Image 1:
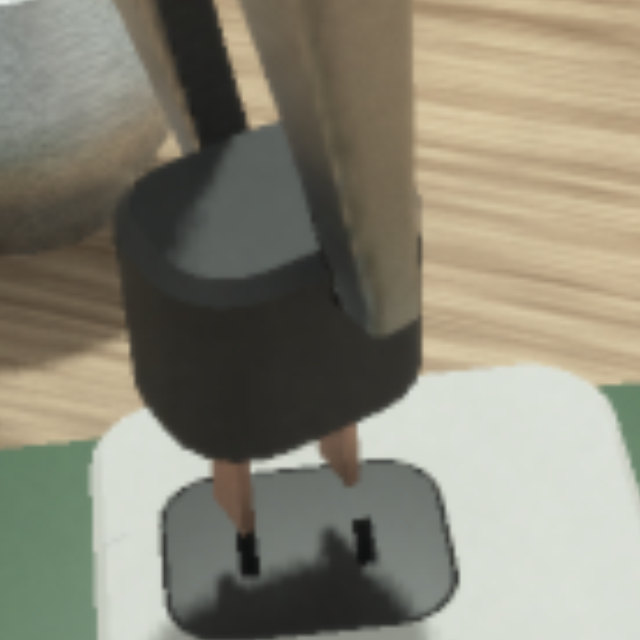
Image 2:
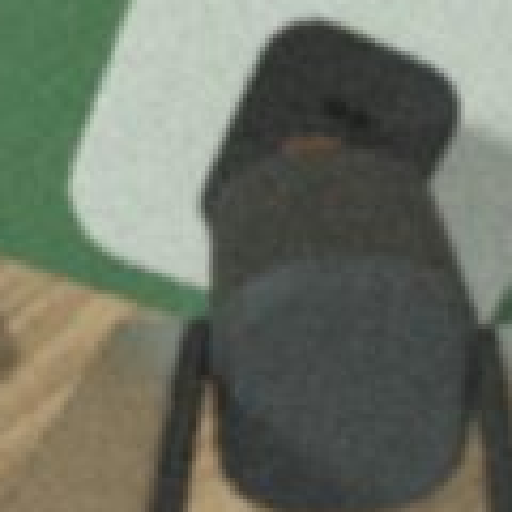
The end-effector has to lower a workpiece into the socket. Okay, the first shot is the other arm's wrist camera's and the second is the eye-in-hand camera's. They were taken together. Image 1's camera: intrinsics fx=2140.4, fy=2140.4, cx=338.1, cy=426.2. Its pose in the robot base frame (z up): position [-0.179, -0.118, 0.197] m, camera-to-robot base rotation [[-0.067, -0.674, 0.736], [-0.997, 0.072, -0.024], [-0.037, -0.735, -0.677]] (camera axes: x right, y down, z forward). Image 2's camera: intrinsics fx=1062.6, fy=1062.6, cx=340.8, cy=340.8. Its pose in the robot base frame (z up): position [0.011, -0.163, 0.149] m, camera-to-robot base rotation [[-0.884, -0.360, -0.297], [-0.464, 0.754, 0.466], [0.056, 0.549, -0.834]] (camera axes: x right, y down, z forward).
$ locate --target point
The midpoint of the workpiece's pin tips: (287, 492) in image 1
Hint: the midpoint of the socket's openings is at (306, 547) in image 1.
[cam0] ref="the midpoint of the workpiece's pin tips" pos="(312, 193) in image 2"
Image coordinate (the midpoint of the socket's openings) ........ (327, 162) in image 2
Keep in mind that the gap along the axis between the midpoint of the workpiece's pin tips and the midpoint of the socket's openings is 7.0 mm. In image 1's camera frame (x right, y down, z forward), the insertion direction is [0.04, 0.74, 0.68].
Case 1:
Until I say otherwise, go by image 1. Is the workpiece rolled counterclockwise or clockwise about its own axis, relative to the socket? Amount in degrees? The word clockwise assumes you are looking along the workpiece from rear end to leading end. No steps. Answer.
Counterclockwise, 24.1°
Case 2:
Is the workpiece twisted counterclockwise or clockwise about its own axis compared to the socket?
Counterclockwise
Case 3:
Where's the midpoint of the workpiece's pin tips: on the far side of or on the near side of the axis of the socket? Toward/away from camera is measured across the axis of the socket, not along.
Far side
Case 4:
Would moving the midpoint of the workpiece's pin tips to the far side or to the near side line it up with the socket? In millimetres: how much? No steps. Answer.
Near side, 1.5 mm
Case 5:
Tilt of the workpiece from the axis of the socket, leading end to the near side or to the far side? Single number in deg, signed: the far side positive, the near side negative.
+2.5
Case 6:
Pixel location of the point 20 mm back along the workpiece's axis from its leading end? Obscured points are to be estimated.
(277, 355)
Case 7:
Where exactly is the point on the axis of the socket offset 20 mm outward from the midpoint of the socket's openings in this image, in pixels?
(297, 410)
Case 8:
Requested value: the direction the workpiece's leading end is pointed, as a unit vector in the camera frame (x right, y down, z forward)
[0.03, 0.71, 0.71]
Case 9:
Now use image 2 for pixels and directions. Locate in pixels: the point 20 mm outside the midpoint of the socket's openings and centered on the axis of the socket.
(336, 240)
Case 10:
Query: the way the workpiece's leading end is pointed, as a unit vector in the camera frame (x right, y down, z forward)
[-0.09, -0.56, 0.82]
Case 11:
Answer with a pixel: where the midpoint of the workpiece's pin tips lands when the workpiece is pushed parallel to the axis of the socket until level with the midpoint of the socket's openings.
(310, 168)
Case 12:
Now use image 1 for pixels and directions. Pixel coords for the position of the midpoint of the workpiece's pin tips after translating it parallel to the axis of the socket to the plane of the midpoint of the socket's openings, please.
(290, 538)
